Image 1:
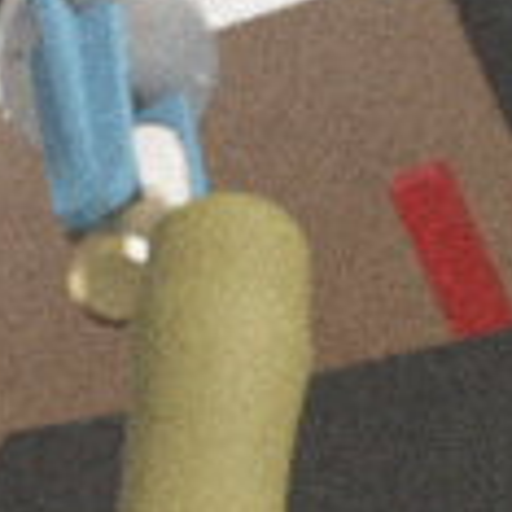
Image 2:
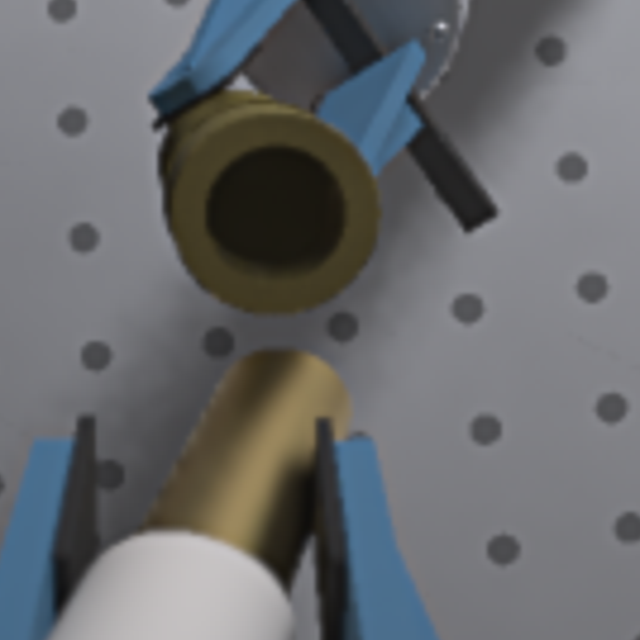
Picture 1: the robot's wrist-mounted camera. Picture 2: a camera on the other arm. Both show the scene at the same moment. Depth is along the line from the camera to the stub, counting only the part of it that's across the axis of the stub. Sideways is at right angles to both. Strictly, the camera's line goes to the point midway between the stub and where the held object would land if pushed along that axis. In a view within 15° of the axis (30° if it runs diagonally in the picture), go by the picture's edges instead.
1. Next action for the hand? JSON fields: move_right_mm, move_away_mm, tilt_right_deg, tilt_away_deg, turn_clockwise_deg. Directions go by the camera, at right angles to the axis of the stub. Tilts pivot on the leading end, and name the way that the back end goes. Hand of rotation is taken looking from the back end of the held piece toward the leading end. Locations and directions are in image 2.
{"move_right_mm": 10.9, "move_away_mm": 15.4, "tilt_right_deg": 8, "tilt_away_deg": -19, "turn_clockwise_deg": 0}

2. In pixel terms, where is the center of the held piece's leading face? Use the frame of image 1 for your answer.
[226, 260]

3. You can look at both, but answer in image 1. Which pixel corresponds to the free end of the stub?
[117, 285]

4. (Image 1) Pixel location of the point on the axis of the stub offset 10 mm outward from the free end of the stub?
[113, 300]

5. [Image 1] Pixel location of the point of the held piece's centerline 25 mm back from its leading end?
[216, 359]

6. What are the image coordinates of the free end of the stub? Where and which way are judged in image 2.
[287, 401]

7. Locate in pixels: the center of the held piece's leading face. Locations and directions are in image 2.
[275, 214]

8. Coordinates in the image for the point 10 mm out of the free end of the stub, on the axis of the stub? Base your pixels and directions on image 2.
[302, 365]

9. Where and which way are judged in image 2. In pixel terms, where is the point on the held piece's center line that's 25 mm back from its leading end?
[261, 196]

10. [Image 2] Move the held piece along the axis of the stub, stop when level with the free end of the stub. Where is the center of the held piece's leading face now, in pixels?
[253, 252]

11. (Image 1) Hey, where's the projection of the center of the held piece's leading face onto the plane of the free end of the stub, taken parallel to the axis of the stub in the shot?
[225, 243]

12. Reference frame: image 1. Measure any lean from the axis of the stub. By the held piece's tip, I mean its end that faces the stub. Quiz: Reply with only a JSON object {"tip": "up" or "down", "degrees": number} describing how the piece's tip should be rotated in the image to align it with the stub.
{"tip": "down", "degrees": 21}
